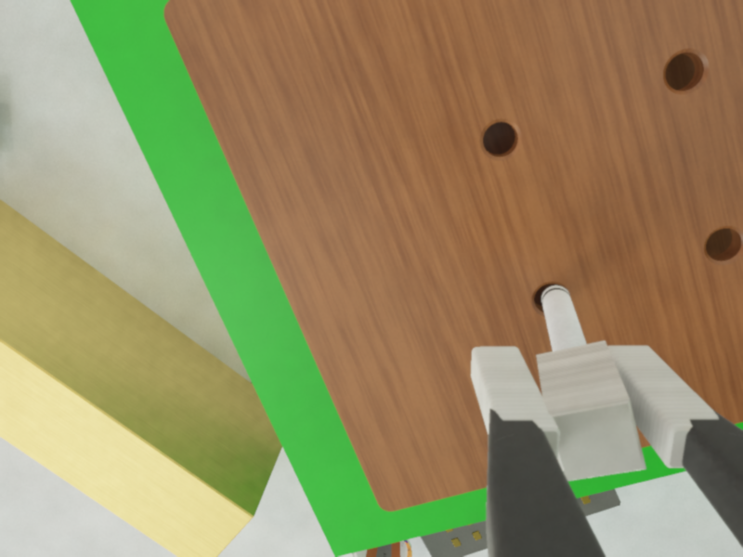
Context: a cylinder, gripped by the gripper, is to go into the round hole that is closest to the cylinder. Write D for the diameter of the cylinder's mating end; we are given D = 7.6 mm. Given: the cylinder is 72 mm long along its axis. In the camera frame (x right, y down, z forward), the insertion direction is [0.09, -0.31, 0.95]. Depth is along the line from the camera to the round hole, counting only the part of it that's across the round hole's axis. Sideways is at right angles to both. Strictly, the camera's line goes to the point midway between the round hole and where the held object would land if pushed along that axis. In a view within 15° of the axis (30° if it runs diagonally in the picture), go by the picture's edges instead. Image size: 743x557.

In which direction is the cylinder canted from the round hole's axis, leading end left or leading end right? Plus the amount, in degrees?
Right, 5°

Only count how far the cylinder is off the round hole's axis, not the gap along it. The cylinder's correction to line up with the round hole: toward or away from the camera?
Away

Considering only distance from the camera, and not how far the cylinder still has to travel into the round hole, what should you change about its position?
Move it farther from the camera

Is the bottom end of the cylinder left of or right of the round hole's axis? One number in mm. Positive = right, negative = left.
+1.3

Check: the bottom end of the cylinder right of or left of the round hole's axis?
Right
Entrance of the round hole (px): [551, 299]
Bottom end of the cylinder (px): [555, 298]
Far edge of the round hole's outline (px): [558, 312]
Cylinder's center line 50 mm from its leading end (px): [579, 381]
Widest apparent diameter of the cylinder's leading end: 28 px
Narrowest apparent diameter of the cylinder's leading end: 25 px
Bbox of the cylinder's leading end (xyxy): [541, 285, 569, 310]
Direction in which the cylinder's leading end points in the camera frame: [0.19, -0.31, 0.93]
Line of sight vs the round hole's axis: 23°
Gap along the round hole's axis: 2.3 mm
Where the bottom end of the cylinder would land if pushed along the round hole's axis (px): [554, 295]
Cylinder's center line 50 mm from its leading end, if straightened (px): [603, 381]
